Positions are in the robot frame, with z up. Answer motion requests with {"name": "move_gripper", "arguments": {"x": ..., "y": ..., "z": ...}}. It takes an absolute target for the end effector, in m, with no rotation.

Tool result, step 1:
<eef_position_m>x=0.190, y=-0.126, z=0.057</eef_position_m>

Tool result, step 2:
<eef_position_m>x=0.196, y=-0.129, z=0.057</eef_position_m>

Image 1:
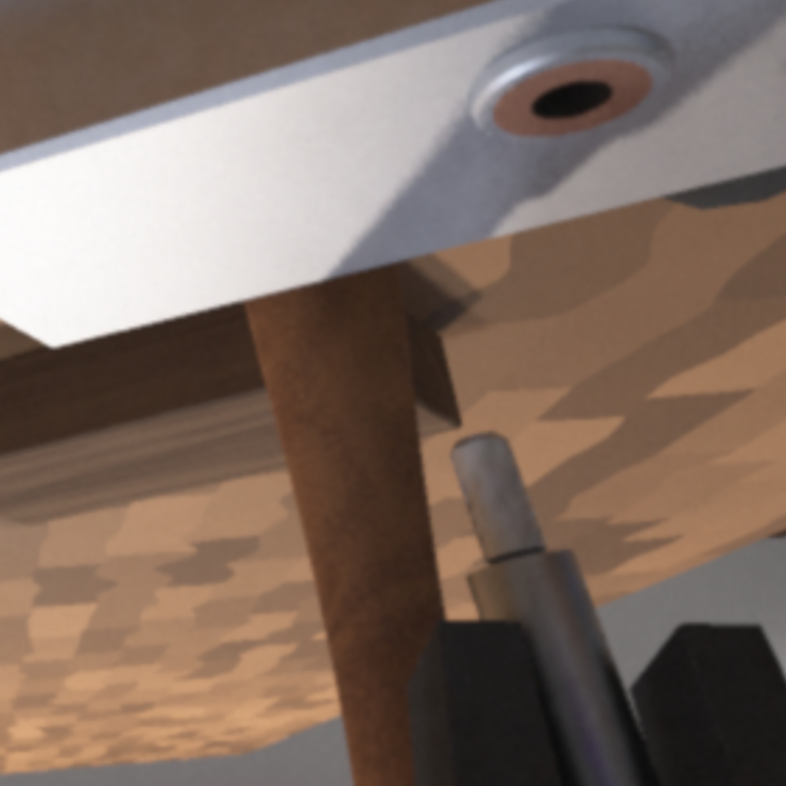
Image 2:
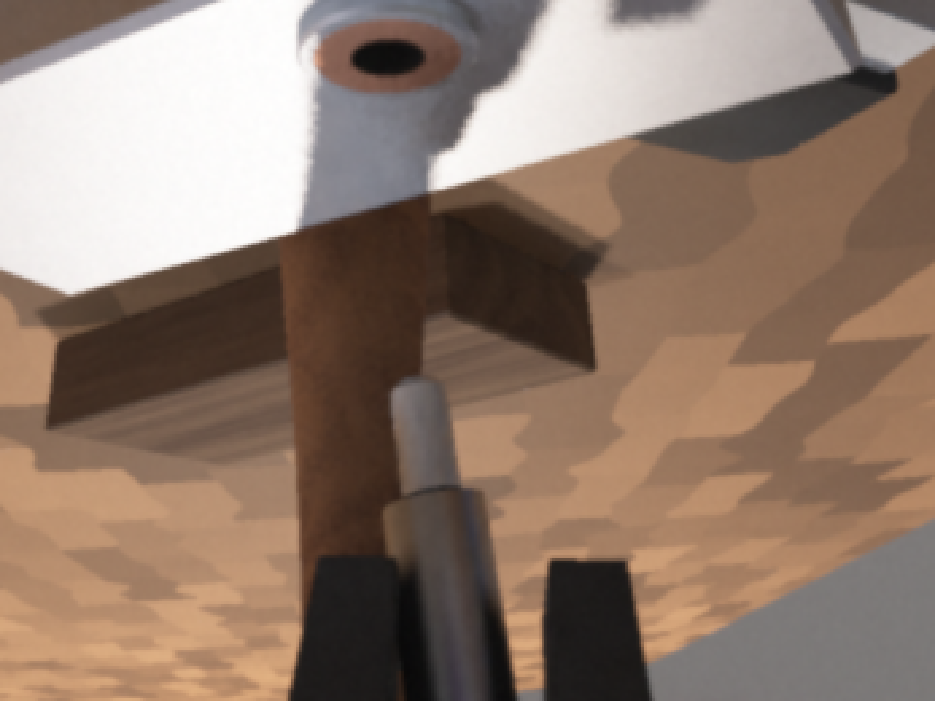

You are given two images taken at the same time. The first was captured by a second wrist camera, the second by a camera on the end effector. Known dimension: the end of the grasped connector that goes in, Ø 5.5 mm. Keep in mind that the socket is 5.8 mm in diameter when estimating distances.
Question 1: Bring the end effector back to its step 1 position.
{"name": "move_gripper", "arguments": {"x": 0.190, "y": -0.126, "z": 0.057}}
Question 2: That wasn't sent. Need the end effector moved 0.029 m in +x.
{"name": "move_gripper", "arguments": {"x": 0.225, "y": -0.129, "z": 0.057}}
